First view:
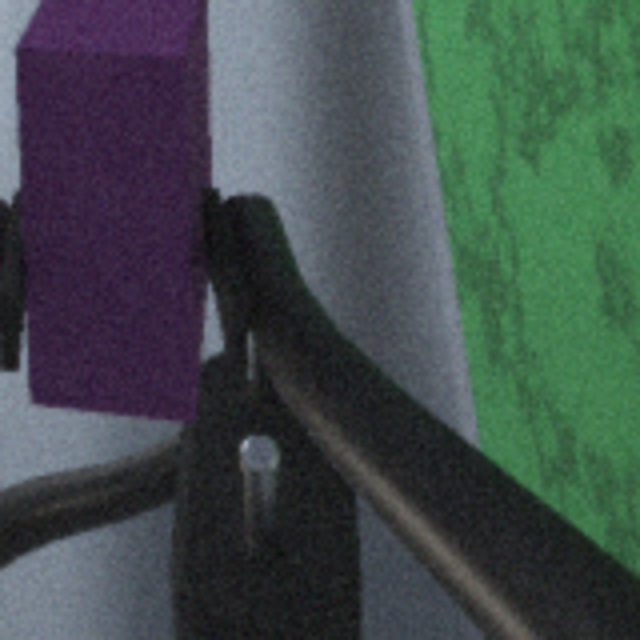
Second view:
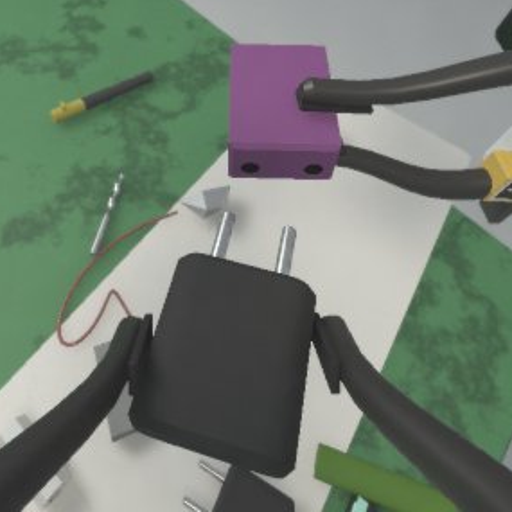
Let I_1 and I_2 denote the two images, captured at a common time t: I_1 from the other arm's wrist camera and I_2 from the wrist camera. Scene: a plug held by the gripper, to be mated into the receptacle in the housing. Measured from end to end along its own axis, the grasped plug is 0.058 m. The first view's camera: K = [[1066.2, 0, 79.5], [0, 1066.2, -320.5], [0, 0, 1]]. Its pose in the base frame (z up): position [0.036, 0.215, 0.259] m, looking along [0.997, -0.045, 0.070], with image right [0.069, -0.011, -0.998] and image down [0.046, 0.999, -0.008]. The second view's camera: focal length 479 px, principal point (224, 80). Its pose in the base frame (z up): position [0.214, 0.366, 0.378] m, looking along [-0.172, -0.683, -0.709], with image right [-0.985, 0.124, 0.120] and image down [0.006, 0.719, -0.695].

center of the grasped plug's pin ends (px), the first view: (261, 375)
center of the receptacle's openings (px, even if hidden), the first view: (147, 324)
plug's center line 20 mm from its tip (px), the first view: (265, 485)
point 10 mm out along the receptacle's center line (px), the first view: (149, 399)
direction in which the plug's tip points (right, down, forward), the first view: [-0.08, -0.94, -0.32]
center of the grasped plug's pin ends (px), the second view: (259, 221)
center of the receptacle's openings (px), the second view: (281, 168)
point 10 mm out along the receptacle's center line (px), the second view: (283, 198)
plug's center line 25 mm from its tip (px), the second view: (240, 304)
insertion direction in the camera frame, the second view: [0.03, -0.74, 0.68]
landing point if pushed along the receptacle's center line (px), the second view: (258, 191)
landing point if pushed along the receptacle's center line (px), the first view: (260, 301)
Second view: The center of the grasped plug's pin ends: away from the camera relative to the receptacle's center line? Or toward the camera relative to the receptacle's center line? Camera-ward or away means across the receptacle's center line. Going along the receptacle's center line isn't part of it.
away
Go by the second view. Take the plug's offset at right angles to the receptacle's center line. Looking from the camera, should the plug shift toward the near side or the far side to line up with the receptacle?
Near side
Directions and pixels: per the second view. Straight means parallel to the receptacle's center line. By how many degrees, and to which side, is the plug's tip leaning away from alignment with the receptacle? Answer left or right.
13 degrees, right
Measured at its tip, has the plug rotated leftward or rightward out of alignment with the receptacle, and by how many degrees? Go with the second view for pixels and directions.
Rightward, 13°
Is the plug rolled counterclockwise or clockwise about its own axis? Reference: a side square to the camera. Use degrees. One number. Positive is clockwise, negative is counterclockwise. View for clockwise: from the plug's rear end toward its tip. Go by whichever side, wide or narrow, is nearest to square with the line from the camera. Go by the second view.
-3
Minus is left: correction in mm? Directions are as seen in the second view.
7 mm
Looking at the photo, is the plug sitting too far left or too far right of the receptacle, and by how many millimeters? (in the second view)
Too far left, 7 mm
